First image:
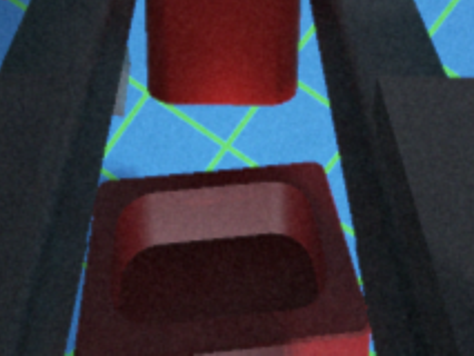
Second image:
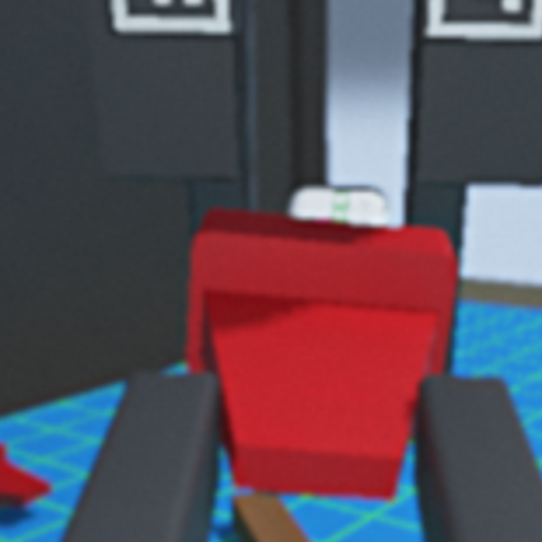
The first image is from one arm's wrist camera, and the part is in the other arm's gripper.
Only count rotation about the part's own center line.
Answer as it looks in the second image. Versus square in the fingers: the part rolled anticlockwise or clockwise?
clockwise
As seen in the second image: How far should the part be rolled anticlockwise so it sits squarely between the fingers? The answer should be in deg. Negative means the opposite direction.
5
